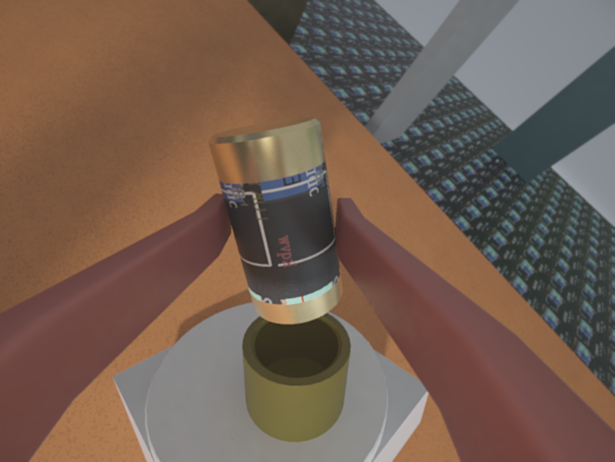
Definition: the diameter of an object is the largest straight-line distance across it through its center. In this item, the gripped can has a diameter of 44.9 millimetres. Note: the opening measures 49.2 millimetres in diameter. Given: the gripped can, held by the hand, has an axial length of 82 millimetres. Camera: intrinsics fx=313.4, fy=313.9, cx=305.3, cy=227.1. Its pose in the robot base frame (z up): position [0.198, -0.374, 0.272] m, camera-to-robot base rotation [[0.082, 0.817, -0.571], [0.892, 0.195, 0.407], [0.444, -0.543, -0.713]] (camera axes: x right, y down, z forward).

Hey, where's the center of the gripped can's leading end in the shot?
(298, 296)
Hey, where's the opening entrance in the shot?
(296, 339)
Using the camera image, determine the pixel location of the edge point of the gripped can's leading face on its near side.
(297, 323)
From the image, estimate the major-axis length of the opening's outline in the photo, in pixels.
84
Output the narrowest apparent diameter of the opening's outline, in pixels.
63
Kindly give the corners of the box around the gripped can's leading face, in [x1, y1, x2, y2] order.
[258, 273, 339, 324]
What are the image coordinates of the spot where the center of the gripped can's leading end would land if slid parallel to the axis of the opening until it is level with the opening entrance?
(296, 354)
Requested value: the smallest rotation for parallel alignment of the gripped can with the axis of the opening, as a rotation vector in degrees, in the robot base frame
[-9, 4, -4]
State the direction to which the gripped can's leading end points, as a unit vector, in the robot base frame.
[0.53, 0.48, -0.70]
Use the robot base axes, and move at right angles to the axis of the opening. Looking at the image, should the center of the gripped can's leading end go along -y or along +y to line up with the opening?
+y
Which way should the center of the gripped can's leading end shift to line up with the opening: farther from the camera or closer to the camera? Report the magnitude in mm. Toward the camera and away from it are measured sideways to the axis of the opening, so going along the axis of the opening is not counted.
11 mm farther
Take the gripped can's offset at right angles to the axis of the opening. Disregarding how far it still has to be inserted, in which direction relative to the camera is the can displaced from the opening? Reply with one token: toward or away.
toward
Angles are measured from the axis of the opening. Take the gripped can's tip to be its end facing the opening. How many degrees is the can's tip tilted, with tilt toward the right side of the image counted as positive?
11°
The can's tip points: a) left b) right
b
